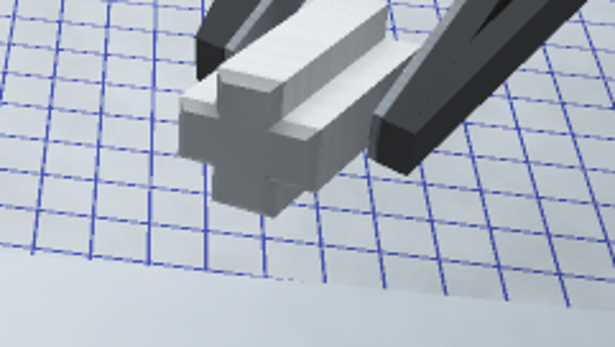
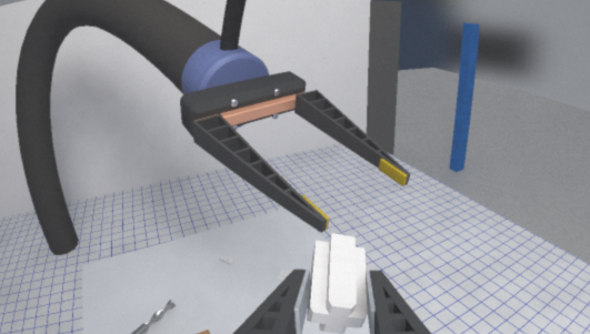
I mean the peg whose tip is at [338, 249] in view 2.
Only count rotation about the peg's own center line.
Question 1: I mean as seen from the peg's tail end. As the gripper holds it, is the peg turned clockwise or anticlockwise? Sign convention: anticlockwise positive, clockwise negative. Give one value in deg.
-13
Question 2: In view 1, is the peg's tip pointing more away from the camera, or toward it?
Toward
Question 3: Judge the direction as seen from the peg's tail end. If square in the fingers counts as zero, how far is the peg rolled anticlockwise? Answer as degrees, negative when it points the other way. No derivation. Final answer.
-13
